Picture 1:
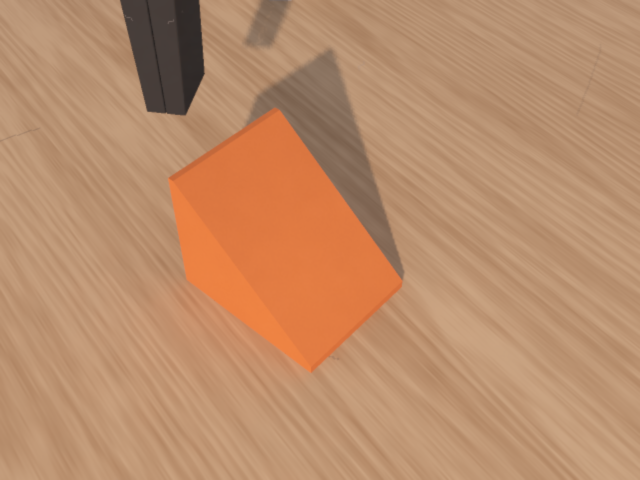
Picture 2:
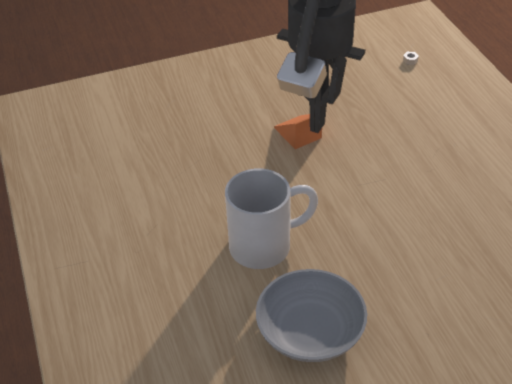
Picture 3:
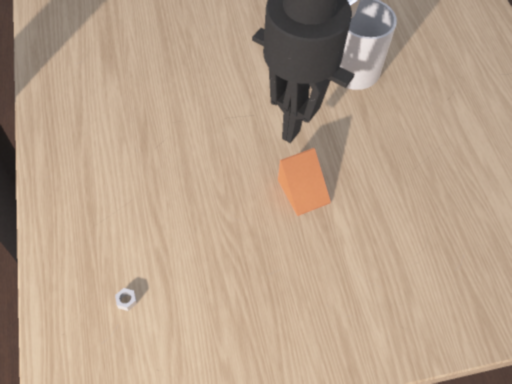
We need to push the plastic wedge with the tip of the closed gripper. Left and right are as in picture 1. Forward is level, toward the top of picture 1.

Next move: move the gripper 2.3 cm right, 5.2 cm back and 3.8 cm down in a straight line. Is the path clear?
No.
